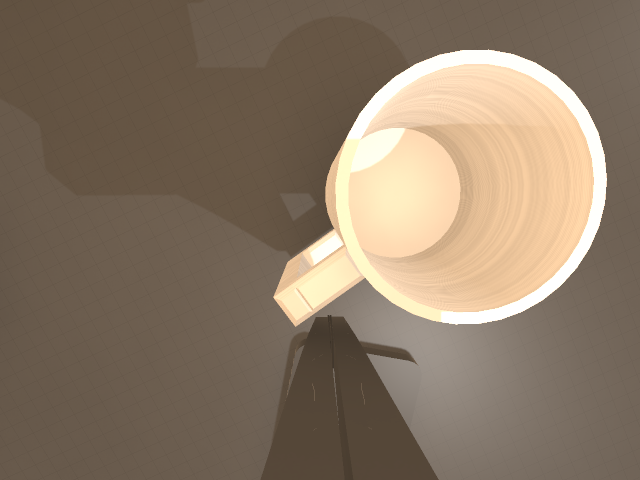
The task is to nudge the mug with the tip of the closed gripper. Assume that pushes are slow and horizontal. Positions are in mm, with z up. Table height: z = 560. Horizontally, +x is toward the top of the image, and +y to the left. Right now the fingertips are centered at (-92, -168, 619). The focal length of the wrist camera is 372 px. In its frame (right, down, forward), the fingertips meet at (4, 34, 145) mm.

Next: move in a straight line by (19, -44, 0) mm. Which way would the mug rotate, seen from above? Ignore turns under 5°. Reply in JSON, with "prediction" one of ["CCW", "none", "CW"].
{"prediction": "CCW"}

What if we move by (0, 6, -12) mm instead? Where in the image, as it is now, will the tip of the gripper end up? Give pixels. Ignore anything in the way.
(313, 317)
